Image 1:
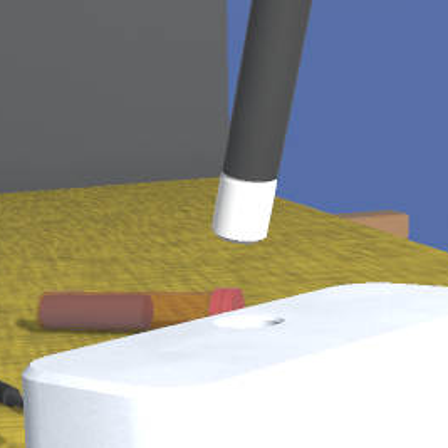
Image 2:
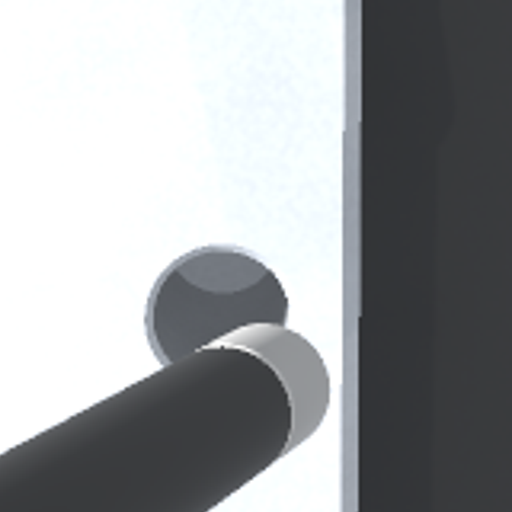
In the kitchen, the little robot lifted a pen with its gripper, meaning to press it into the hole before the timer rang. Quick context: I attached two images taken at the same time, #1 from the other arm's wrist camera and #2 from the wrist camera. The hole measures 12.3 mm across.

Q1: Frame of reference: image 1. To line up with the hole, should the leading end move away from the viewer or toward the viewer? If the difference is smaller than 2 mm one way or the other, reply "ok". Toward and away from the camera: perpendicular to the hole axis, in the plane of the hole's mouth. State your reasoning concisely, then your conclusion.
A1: Image 1: leading end at [238, 235], hole at [248, 321]
Image 2: leading end at [269, 385], hole at [221, 319]
Let g be the gap along the axis, d the offset away from image 1's camera, and s the offset to the right in image 1
s ≈ -1.8 mm
In image 1 it looks 17.1 mm out along the axis: 0.98 g + 0.18 d = 17.1
In image 2 it looks 5.5 mm out along the axis: 0.21 g + 0.74 d + 0.63 s = 5.5
Solving: g = 16.7 mm, d = 4.2 mm
So: toward
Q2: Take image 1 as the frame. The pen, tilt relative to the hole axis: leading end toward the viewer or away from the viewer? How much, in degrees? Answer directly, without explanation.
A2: away, 13°
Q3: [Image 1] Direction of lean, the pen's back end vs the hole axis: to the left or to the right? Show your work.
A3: Leading end at [238, 235]
30 mm back along its center line: [266, 85]
If it were straight, that would be at [236, 80]
The difference has a component of 29.8 px to the right
At about 5.4 px/mm, that's 29.8 / 5.4 = 5.5 mm
Its back end leans asin(5.5 / 30) = 11° that way, so its leading end points to the left
So: right
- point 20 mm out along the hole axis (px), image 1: [247, 220]
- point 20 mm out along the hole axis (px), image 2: [219, 371]
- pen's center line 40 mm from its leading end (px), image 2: [108, 486]
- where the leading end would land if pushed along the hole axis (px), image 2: [266, 341]
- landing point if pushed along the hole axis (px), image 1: [239, 318]
